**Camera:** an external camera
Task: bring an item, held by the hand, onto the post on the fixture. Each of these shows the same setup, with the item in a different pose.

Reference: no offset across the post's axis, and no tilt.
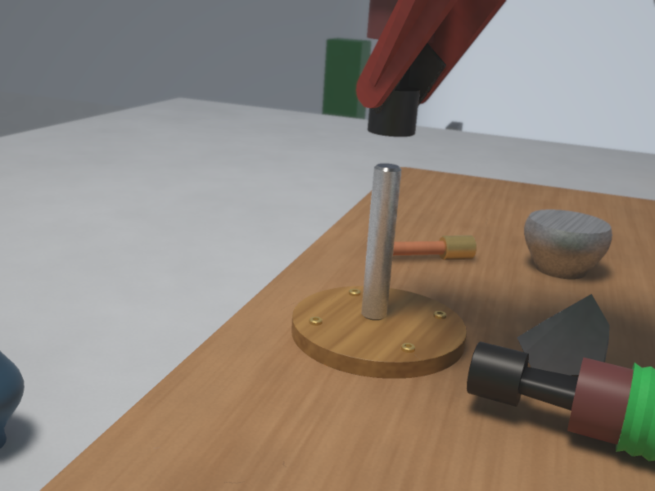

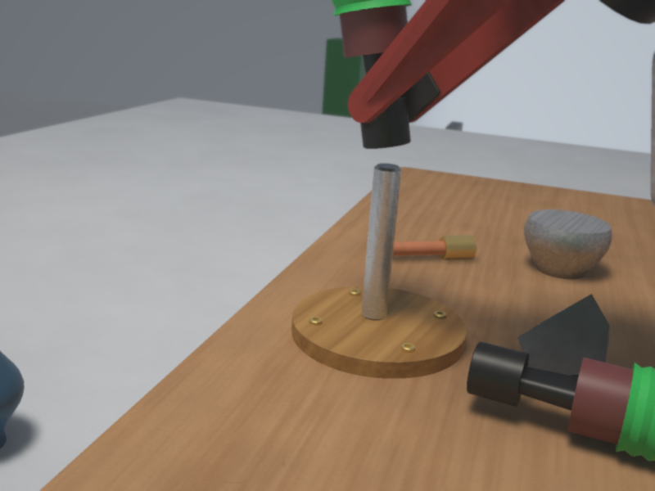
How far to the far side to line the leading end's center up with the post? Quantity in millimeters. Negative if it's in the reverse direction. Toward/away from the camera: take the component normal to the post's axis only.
1.0
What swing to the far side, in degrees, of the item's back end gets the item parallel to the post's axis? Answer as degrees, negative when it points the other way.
-4
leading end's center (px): (386, 144)
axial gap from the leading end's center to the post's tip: 7.2 mm

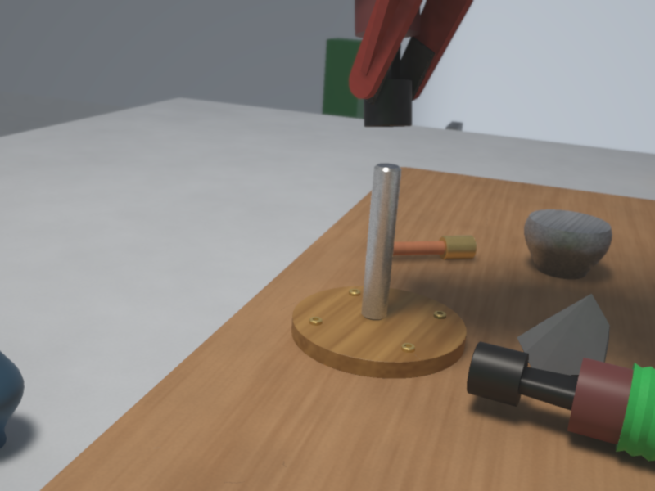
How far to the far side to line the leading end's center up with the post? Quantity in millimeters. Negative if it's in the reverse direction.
-0.8
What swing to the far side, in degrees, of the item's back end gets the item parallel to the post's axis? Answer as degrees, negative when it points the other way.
-11
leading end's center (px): (387, 126)
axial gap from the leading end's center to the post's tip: 13.0 mm

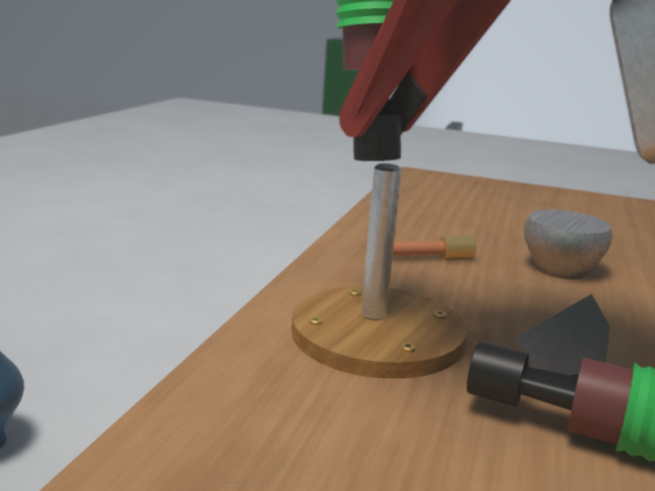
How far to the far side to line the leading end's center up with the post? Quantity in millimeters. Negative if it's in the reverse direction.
-0.6
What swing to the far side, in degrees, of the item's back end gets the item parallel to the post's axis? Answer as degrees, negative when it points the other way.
-7
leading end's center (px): (377, 159)
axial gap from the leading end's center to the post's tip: 1.9 mm

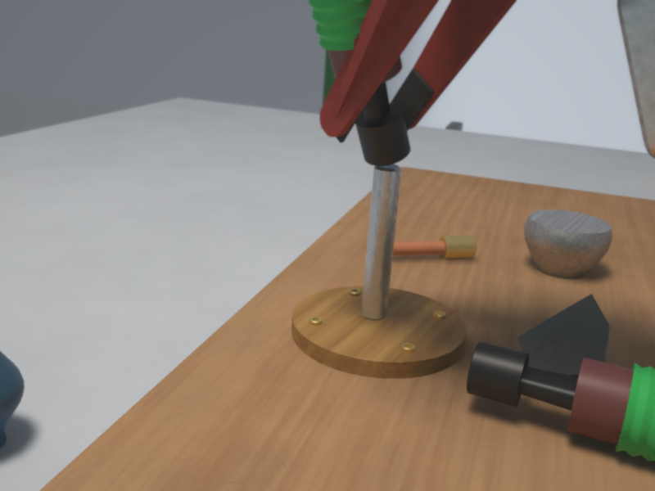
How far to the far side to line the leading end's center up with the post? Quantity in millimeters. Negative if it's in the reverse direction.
-1.6
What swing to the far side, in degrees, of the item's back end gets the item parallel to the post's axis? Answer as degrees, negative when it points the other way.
19
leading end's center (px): (387, 153)
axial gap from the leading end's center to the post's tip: 3.7 mm

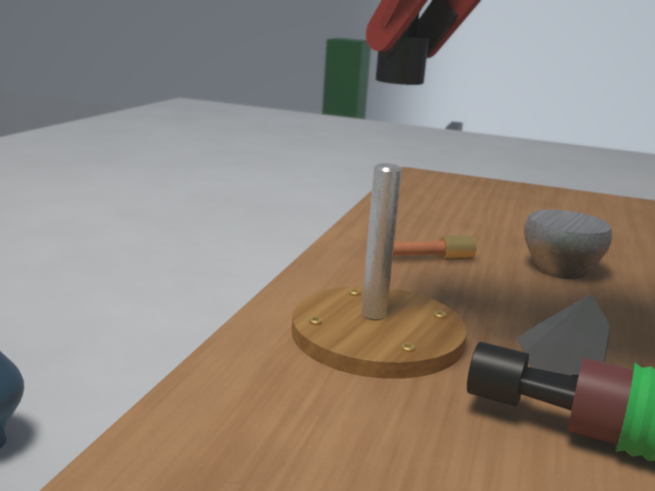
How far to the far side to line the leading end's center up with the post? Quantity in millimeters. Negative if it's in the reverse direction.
-3.6
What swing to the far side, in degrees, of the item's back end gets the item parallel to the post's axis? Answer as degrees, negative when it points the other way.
0
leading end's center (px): (399, 81)
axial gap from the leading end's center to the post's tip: 27.4 mm

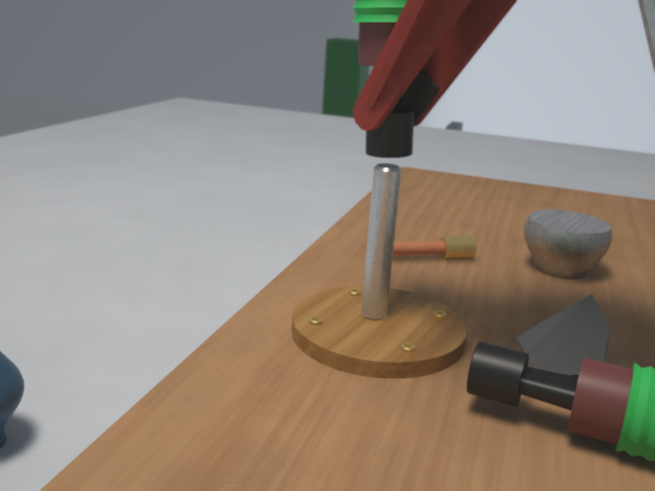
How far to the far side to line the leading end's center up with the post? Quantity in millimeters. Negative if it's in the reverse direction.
-4.1
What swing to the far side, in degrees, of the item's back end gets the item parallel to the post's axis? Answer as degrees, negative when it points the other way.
-1
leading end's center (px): (389, 153)
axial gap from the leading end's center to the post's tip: 3.2 mm

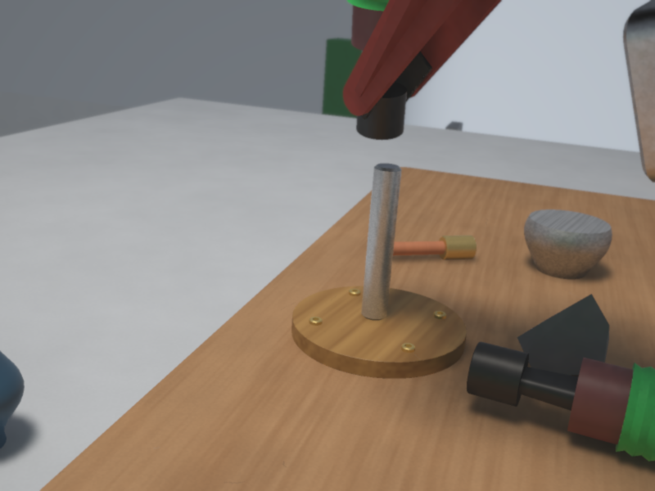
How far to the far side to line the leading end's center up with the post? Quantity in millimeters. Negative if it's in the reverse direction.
-3.4
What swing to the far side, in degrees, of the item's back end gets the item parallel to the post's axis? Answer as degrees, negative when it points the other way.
14
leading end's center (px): (379, 130)
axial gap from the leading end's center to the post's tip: 11.1 mm
